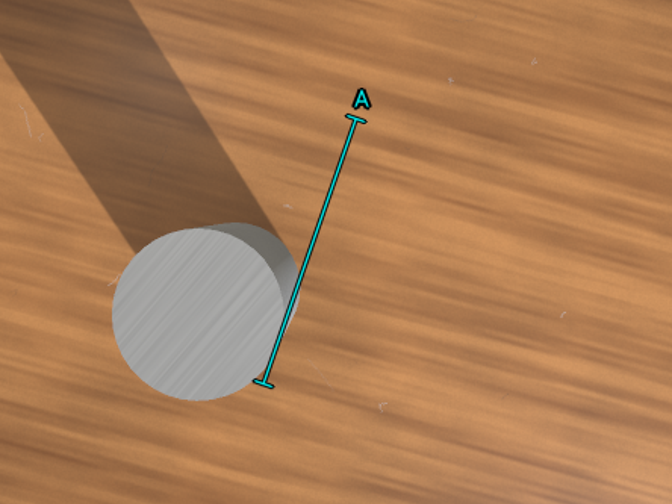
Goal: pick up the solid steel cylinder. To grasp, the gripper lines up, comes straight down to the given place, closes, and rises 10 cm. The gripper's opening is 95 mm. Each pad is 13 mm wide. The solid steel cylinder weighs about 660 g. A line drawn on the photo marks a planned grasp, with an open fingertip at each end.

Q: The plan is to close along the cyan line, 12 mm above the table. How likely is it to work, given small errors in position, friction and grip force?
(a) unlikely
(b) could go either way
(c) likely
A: a
